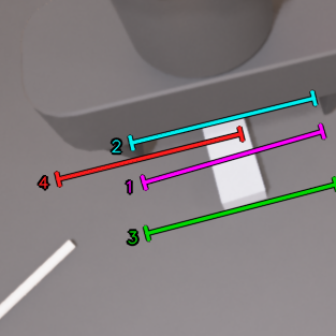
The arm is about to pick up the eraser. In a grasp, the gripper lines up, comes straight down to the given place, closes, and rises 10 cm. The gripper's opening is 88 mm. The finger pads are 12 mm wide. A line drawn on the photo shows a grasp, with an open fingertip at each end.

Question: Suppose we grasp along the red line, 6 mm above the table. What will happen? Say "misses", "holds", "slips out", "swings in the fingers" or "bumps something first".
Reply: bumps something first
